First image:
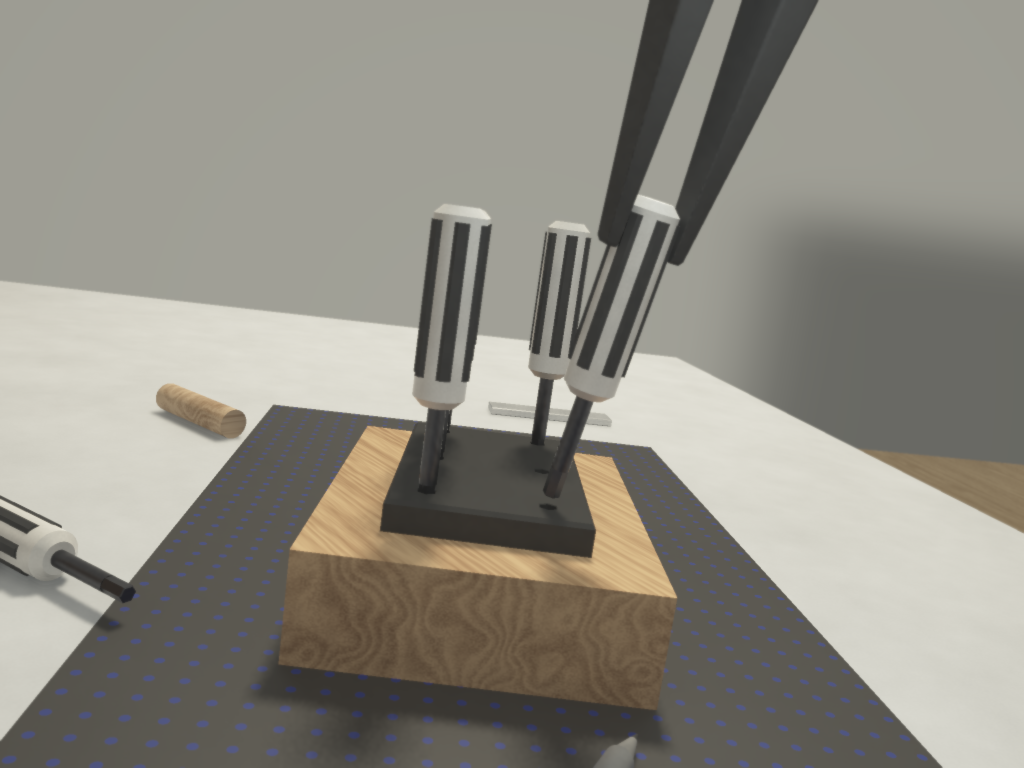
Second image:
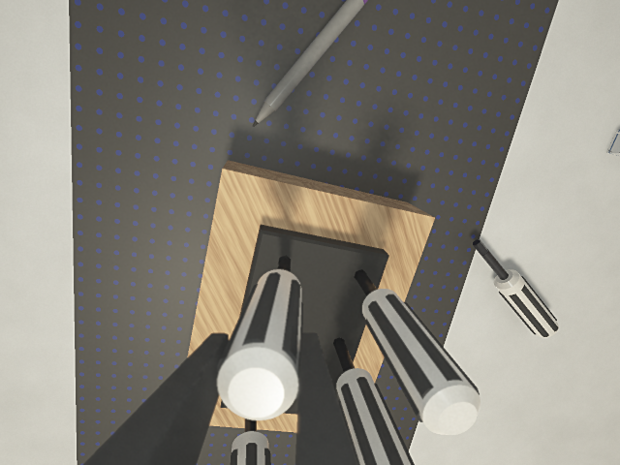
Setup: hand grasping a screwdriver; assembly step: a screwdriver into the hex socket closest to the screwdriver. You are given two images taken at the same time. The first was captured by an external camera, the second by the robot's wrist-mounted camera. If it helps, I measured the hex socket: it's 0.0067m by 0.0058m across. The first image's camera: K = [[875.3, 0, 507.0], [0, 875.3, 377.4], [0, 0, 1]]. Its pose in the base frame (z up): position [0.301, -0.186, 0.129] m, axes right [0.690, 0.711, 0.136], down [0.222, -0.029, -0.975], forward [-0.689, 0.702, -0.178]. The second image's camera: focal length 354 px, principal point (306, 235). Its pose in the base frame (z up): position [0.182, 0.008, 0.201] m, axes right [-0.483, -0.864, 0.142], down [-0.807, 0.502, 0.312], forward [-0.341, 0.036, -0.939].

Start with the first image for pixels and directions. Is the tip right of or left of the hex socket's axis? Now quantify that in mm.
right, 0.3 mm
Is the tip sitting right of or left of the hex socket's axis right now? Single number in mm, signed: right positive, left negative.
0.3
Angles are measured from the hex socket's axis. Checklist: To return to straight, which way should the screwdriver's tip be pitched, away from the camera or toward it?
The tip should be pitched 4° toward the camera.
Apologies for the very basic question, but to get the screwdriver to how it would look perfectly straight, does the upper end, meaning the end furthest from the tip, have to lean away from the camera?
Yes
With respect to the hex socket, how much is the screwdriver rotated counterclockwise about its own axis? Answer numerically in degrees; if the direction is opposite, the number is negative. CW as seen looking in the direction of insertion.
14
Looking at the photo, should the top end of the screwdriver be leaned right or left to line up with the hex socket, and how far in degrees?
Left, 10°
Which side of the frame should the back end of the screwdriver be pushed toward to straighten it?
Left
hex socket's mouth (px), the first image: (548, 506)
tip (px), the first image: (550, 494)
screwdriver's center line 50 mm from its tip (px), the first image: (599, 358)
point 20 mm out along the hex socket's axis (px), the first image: (556, 449)
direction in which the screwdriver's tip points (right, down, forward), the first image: [-0.30, 0.92, 0.26]
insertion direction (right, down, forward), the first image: [-0.14, 0.97, 0.18]
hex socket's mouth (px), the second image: (284, 261)
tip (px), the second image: (285, 263)
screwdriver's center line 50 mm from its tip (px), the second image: (276, 301)
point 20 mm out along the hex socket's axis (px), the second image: (288, 278)
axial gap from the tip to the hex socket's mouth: 4.4 mm
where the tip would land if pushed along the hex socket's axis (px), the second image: (284, 260)
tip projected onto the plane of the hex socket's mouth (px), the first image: (548, 507)
